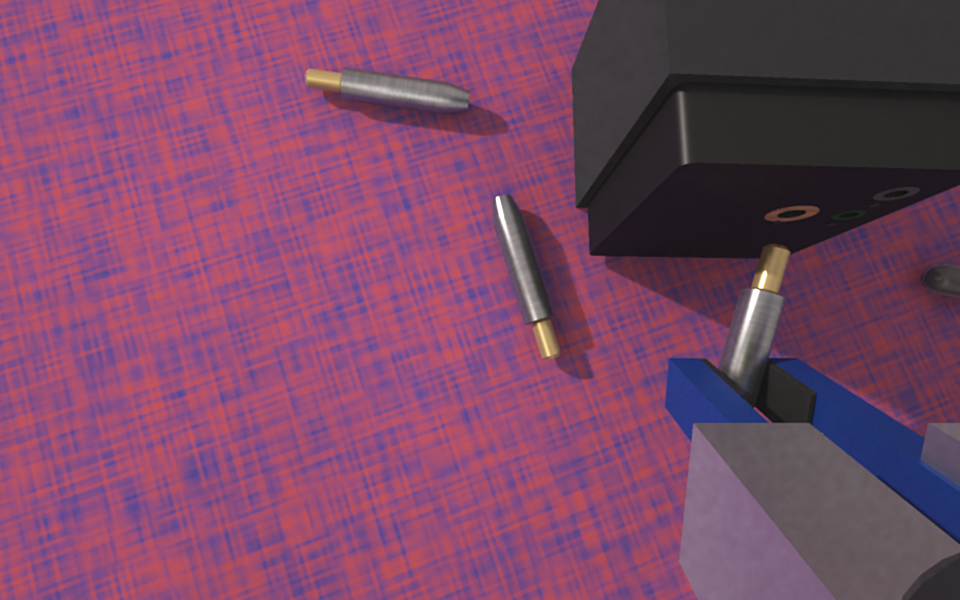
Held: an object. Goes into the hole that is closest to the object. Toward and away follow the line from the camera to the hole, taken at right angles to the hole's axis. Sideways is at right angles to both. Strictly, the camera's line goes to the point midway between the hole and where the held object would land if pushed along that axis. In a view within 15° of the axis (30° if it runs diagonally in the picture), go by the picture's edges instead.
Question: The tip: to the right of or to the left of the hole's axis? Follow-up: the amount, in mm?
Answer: left, 3.3 mm

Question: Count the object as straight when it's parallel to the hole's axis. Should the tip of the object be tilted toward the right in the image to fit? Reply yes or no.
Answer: no

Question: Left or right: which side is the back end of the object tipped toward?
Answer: Left

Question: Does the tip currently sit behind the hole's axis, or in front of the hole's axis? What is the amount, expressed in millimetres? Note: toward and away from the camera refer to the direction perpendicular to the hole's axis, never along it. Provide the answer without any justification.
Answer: in front, 1.9 mm

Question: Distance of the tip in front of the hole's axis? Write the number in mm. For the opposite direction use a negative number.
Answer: +1.9

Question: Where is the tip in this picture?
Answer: (777, 246)

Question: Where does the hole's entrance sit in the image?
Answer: (791, 213)

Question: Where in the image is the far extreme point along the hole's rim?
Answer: (791, 217)

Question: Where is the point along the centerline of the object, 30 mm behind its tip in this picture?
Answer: (738, 377)

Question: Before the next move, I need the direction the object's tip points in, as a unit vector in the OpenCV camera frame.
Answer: [0.29, -0.96, 0.01]

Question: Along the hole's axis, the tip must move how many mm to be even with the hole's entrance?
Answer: 7.5 mm

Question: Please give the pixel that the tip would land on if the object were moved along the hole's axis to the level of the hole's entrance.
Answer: (774, 213)
